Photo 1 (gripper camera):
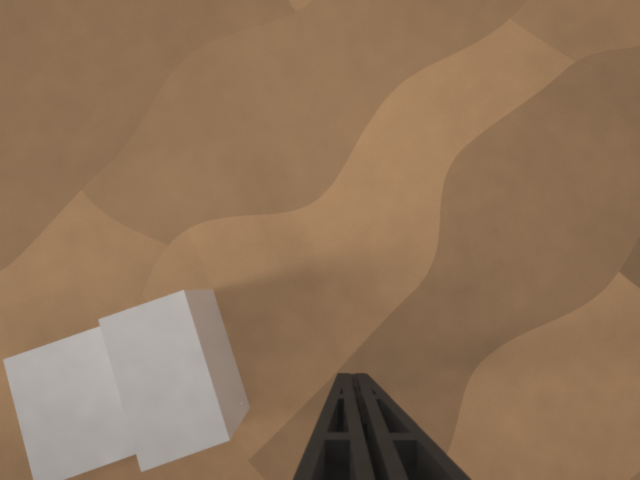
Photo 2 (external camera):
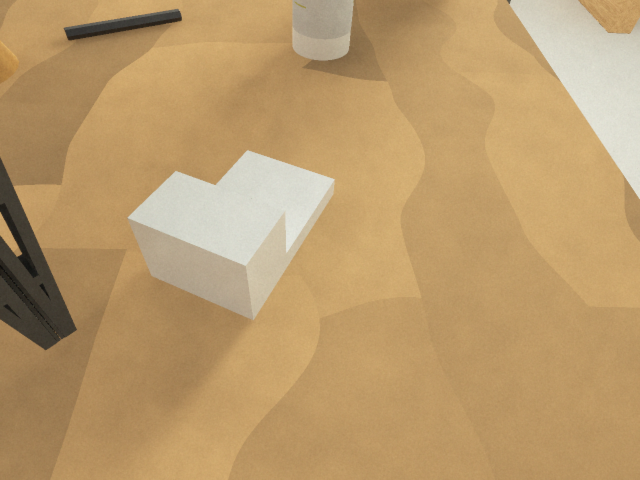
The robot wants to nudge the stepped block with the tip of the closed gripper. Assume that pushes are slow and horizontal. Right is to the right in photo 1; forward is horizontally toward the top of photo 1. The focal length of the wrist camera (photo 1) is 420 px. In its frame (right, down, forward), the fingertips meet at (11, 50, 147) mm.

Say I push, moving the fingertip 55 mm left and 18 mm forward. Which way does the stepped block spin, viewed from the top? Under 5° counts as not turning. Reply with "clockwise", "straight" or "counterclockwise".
counterclockwise
